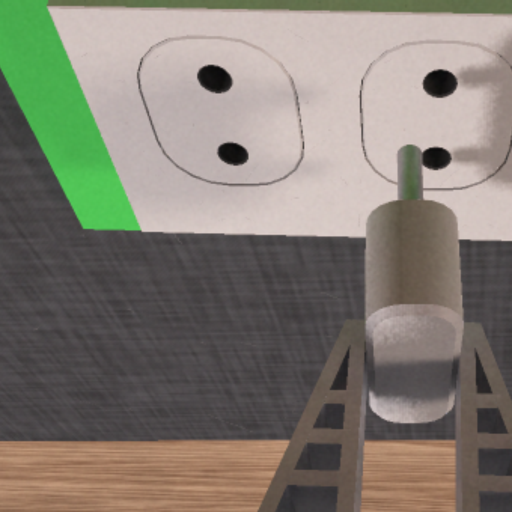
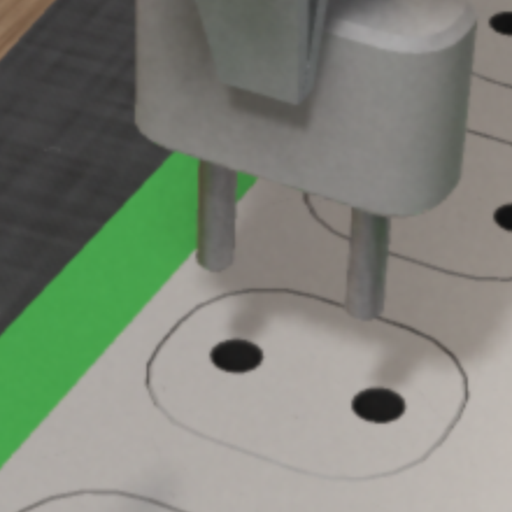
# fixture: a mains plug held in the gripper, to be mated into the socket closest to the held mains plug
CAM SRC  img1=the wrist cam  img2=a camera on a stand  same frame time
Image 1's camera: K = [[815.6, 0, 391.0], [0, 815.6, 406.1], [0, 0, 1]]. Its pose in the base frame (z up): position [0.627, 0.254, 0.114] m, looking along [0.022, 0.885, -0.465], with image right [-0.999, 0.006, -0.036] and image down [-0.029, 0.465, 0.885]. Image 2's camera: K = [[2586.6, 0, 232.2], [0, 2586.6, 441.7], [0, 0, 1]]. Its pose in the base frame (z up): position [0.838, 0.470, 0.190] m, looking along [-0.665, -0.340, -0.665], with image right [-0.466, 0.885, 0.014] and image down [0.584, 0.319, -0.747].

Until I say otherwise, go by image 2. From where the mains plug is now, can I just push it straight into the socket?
No. Tilt the mains plug's tail end 2 degrees nearer to the camera, pivoting on its tip. Shift the mains plug 2.6 mm to the right and 4.6 mm further from the camera. Then push it straight in.
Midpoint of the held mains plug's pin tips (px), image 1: (408, 189)
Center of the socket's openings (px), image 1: (437, 123)
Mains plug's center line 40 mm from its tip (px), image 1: (413, 375)
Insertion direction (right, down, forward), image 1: [0.04, -0.88, 0.46]
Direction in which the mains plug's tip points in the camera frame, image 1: [-0.01, -0.88, 0.47]
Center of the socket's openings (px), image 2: (306, 380)
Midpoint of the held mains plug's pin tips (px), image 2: (288, 287)
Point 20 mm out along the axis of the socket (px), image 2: (312, 247)
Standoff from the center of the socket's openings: 17.7 mm
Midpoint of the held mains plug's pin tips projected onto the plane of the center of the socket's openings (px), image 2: (284, 404)
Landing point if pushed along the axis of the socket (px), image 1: (411, 121)
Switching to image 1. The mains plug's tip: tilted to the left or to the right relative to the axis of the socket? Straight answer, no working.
Left
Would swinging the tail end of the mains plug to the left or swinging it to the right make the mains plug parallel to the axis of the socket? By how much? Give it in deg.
Left, 2 degrees
